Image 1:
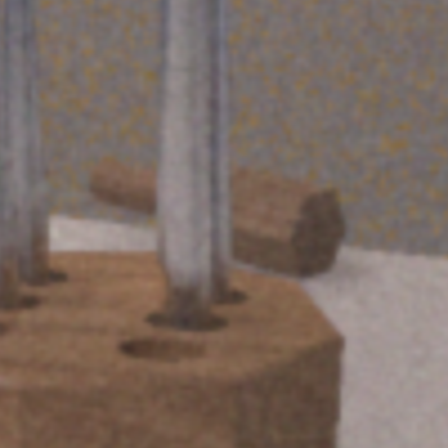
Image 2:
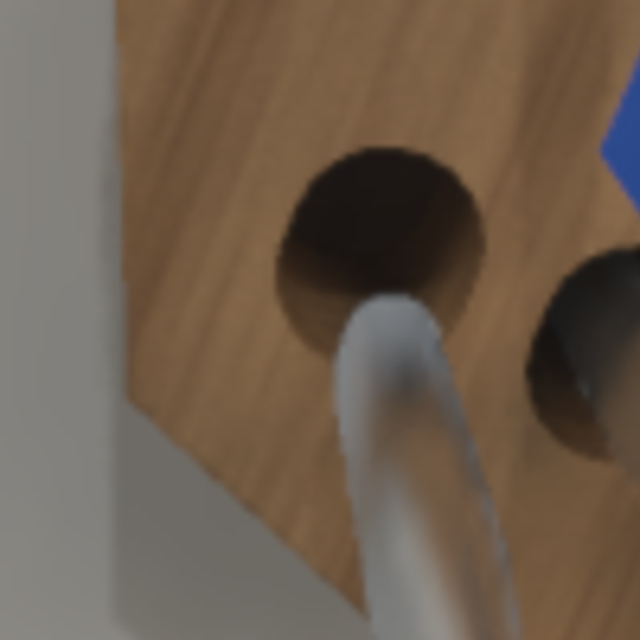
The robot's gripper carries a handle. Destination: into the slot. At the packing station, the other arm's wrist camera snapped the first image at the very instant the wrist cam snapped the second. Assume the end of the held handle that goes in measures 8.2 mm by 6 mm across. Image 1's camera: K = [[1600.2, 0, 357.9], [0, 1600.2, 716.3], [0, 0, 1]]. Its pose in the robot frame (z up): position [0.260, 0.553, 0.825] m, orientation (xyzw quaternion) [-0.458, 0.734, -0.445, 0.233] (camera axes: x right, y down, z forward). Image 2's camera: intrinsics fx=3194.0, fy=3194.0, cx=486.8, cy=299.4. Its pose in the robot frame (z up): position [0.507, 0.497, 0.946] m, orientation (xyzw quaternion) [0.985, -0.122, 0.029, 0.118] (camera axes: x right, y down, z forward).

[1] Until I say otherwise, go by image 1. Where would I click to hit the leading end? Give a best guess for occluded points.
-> x=182, y=284
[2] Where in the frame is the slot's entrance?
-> x=162, y=349
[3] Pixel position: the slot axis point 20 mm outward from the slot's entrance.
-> x=163, y=228
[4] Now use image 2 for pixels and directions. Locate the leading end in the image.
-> x=383, y=345
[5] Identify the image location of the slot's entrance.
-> x=380, y=259
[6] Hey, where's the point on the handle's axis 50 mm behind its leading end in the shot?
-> x=440, y=597
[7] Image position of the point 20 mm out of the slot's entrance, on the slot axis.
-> x=398, y=331
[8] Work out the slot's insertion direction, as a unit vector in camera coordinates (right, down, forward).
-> [-0.09, -0.23, 0.97]
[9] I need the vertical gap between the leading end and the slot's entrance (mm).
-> 11.0 mm
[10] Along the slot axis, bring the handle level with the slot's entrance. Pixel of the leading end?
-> x=374, y=305
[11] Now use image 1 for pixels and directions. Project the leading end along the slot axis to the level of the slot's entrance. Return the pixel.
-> x=181, y=349
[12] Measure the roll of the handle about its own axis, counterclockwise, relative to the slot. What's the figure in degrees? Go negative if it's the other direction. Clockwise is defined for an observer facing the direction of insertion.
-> 4.5
